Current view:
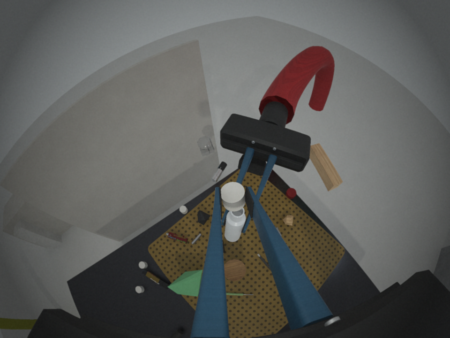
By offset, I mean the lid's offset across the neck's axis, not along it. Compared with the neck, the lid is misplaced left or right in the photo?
Left

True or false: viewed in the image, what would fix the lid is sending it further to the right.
True

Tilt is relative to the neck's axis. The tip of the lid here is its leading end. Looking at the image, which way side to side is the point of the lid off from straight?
Right

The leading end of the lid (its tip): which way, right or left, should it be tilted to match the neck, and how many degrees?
Left, 10°
